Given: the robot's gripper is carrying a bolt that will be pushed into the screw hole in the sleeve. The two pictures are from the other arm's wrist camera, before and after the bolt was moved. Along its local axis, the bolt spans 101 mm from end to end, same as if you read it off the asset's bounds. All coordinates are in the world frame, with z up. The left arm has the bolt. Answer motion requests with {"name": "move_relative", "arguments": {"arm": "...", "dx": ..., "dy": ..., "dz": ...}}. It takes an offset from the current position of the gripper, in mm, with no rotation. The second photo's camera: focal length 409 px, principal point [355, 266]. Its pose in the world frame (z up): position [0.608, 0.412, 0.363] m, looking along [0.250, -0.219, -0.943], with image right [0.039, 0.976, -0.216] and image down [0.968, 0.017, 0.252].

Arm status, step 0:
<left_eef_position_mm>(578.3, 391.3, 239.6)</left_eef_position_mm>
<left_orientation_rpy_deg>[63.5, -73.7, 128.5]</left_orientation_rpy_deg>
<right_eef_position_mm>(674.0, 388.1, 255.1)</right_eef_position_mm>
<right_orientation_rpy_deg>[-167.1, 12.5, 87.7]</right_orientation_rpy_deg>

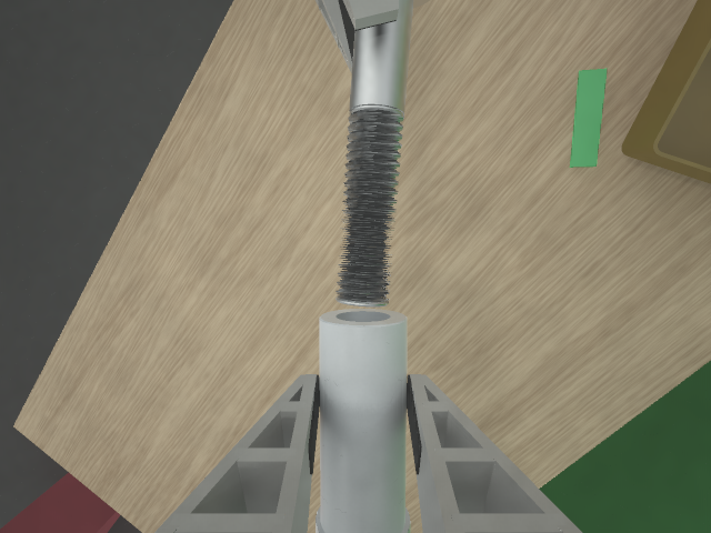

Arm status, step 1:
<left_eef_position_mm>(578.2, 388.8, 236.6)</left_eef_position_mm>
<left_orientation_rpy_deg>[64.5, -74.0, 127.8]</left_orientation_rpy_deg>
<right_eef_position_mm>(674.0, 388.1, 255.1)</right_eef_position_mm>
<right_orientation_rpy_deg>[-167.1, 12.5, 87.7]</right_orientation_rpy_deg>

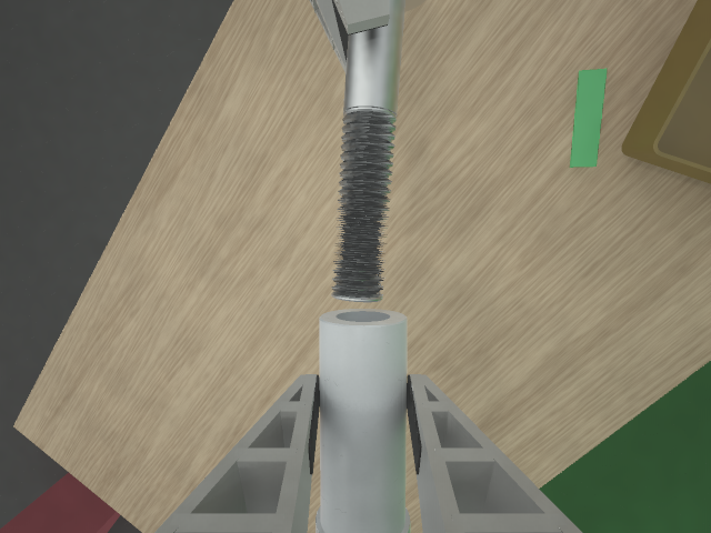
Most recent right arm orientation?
[-167.1, 12.5, 87.7]

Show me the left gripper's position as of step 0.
(578.3, 391.3, 239.6)
